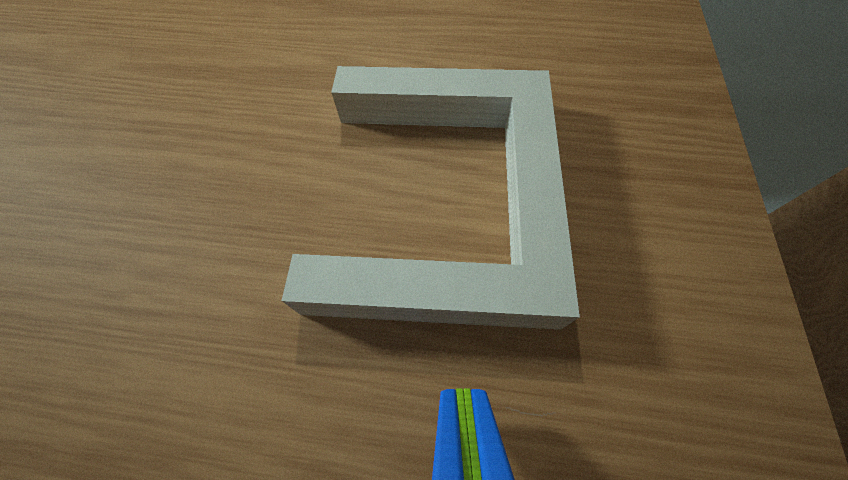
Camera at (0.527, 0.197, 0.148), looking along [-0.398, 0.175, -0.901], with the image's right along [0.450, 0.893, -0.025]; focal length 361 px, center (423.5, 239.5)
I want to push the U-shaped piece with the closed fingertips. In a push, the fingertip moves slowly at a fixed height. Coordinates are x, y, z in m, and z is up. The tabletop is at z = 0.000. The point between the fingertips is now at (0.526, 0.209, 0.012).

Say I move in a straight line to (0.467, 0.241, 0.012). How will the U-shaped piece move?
It slides along with almost no turn.

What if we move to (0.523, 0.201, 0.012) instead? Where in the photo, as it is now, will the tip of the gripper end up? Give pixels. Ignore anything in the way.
(438, 396)

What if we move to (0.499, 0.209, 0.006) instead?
(427, 328)
